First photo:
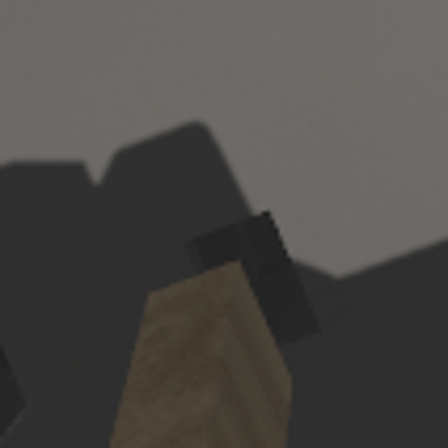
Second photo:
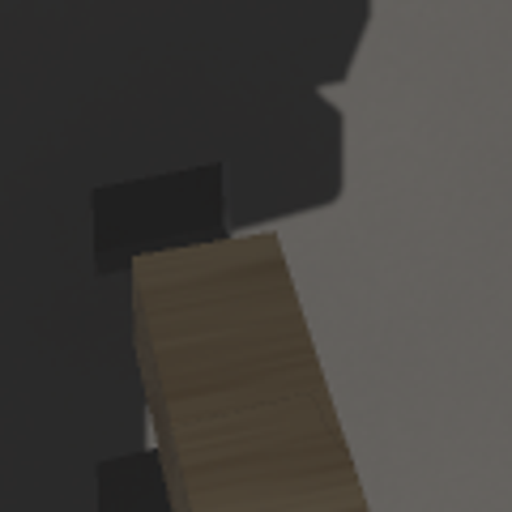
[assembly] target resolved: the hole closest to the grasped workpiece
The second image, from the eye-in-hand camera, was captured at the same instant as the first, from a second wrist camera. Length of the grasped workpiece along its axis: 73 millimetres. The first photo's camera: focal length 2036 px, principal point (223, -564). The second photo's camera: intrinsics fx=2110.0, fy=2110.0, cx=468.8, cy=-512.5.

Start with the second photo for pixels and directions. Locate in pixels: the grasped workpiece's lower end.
(204, 284)
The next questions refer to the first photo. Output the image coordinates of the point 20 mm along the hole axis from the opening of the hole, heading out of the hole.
(215, 418)
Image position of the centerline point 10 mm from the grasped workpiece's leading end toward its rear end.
(207, 411)
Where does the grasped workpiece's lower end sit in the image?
(221, 336)
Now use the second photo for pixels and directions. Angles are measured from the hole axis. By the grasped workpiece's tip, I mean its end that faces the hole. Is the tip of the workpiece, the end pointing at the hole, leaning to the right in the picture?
Yes
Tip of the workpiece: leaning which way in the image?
Right
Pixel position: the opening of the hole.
(163, 218)
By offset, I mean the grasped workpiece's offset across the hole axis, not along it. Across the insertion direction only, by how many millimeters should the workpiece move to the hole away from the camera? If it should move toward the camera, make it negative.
+0.6 mm
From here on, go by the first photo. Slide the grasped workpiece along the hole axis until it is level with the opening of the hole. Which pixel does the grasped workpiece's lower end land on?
(237, 281)
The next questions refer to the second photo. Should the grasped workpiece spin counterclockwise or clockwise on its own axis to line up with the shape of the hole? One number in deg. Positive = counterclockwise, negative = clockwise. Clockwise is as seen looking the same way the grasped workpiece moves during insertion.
0
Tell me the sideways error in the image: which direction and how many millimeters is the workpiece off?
Right, 1.0 mm
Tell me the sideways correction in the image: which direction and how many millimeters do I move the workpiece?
Left, 1.0 mm
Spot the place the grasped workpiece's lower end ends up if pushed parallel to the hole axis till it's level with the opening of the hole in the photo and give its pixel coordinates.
(174, 205)
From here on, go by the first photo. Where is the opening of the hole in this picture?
(251, 286)
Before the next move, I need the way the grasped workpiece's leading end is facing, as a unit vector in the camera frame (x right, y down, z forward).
[0.09, -0.08, 0.99]
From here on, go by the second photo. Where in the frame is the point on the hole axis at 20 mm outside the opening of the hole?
(233, 405)
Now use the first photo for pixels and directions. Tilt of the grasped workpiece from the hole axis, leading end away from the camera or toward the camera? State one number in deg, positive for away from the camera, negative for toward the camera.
-2
